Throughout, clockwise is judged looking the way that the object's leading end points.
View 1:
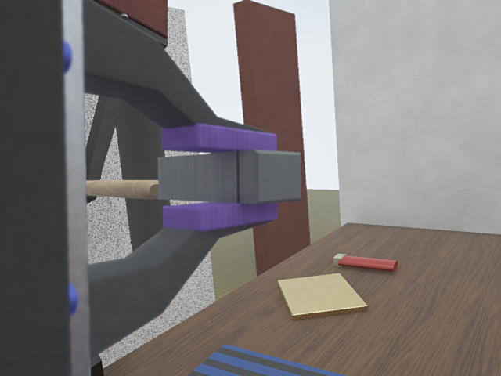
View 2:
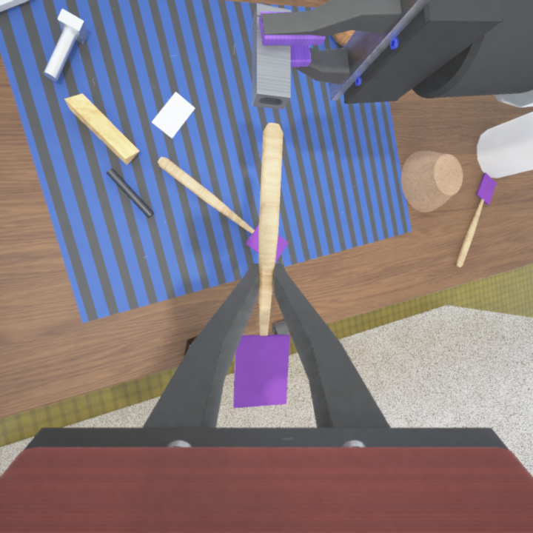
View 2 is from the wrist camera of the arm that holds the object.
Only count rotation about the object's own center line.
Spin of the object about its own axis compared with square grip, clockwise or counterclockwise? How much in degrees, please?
Clockwise, 13°
